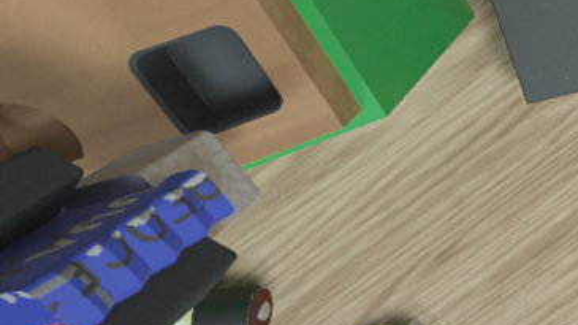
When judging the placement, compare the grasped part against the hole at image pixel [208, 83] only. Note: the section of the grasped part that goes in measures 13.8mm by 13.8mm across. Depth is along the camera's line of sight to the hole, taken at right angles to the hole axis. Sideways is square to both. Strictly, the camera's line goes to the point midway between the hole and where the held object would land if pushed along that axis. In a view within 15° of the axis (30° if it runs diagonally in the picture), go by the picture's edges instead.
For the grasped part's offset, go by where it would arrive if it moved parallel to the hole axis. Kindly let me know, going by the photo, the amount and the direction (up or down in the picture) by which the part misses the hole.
Down, 10.8 mm
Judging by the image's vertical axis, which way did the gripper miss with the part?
Down
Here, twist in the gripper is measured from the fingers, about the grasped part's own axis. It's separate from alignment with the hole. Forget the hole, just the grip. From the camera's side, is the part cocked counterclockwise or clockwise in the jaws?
clockwise
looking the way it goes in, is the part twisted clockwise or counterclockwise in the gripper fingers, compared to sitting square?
clockwise
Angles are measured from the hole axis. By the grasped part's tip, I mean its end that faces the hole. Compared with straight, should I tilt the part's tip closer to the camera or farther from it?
Farther from the camera.
